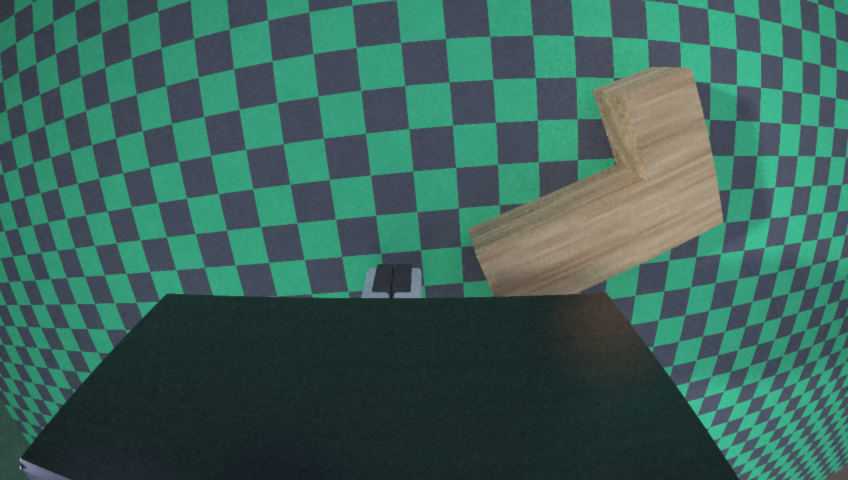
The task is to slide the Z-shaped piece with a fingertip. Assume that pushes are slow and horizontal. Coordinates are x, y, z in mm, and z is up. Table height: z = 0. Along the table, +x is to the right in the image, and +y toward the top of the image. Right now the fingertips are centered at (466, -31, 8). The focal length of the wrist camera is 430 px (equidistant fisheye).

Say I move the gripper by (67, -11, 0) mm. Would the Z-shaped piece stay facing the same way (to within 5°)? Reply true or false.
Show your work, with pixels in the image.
The push goes from (395, 283) to (560, 304).
In the image, it goes mostly right.
The center of mass is at (600, 225). Projected to the push's height, it's at (595, 220).
The push's line passes below the center of mass.
Pushing right, below the center of mass, turns it counterclockwise.
Answer: false

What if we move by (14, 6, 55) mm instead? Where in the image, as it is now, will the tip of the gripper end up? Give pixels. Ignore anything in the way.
(435, 358)

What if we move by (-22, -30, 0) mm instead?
(345, 345)

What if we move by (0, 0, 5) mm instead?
(394, 287)
